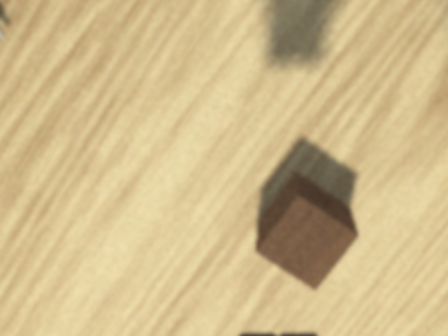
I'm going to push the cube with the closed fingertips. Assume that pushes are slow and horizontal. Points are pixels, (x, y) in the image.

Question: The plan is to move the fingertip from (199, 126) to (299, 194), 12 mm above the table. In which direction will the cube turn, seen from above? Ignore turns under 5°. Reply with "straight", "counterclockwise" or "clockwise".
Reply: clockwise
